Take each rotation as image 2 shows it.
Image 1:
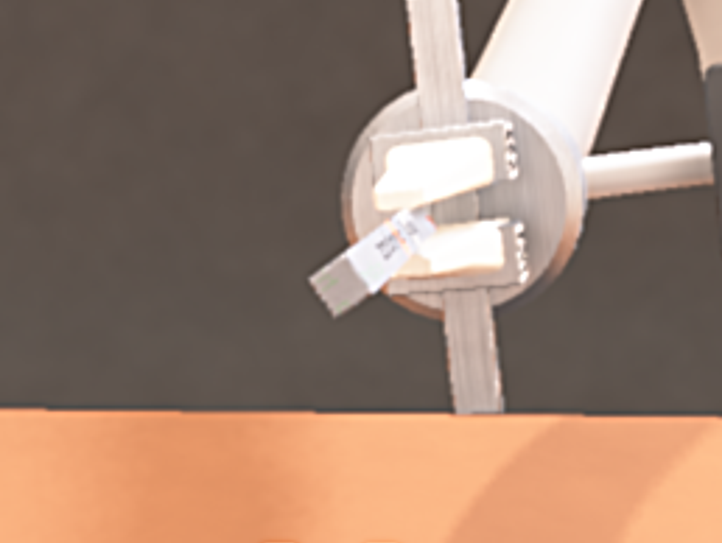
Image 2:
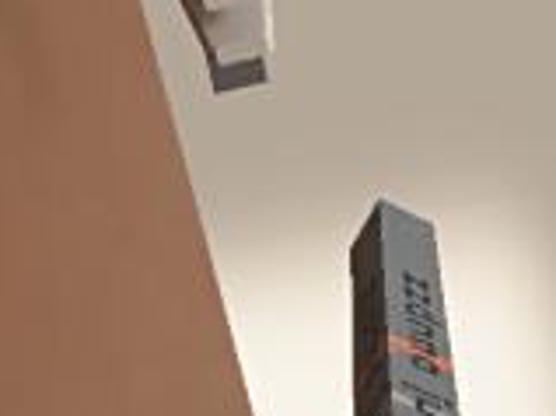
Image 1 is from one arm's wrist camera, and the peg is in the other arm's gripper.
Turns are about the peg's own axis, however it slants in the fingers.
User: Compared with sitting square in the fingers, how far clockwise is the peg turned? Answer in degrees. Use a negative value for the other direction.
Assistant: +29
